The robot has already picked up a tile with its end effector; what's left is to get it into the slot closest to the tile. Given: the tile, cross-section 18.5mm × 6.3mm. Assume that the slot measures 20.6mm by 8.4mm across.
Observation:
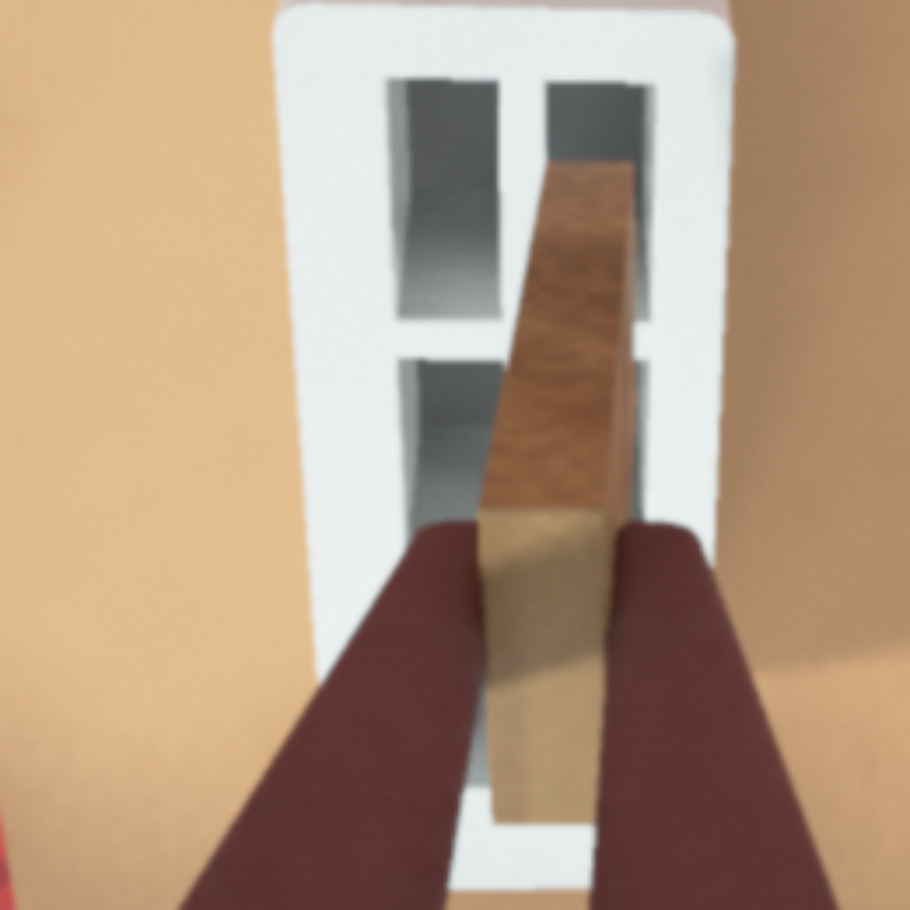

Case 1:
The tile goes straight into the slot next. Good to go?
Not yet. Swing the tile's rear end 3 deg to the right and 8 deg further from the camera, pivoting on its leading end. Move the tile 1 mm to the right. Then guide it straight in.
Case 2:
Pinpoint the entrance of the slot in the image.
(601, 206)
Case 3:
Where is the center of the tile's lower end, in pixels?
(591, 284)
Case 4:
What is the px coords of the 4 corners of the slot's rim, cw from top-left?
(546, 81), (658, 83), (652, 323), (547, 322)
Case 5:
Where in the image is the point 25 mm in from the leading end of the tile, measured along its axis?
(576, 417)
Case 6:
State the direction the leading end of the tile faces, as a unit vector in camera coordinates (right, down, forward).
[-0.05, -0.44, 0.90]
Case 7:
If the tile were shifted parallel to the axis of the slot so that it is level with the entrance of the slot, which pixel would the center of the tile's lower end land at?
(589, 201)
